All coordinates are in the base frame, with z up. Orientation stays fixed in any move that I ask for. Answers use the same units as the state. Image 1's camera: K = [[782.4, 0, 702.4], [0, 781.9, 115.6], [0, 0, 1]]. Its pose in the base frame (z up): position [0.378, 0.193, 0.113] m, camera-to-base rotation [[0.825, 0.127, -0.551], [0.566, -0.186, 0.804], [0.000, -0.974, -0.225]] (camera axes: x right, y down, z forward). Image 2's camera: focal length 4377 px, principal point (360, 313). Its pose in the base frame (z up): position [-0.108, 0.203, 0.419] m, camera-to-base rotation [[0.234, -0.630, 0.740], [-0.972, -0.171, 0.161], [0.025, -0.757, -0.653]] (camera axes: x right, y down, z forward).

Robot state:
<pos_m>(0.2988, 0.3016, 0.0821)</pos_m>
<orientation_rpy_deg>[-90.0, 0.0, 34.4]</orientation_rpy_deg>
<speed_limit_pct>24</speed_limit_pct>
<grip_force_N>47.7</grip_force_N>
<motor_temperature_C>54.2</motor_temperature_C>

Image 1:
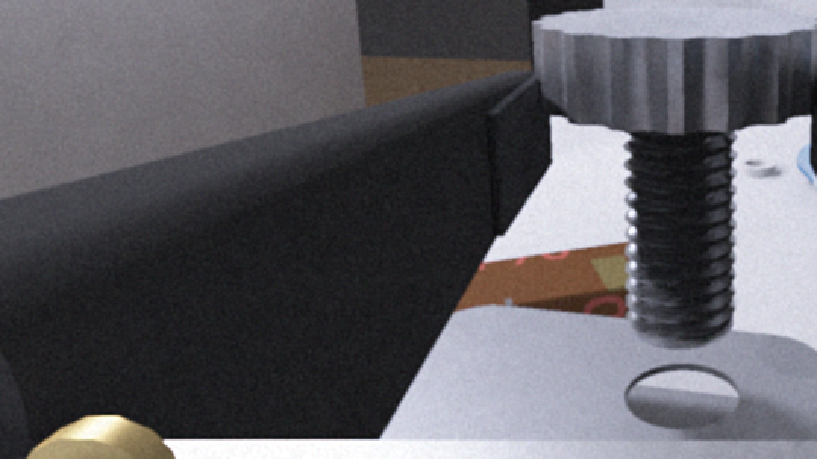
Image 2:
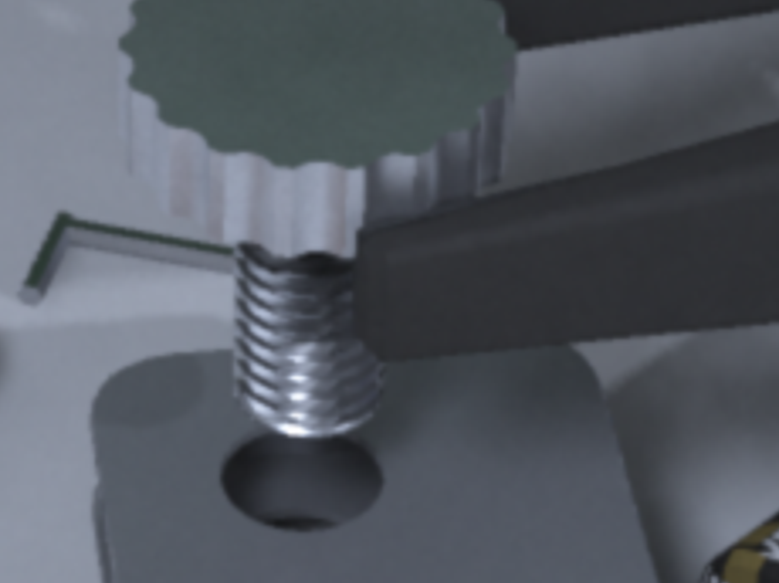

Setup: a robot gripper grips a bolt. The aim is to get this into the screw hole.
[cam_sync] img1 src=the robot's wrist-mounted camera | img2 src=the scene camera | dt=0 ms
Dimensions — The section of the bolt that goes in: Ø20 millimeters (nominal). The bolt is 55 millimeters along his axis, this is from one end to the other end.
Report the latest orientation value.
[-90.0, 0.0, 34.4]
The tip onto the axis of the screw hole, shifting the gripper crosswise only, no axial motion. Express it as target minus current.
(-0.0003, 0.0005, 0.0000)
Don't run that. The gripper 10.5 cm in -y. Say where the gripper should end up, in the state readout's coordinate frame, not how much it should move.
(0.2988, 0.1966, 0.0821)
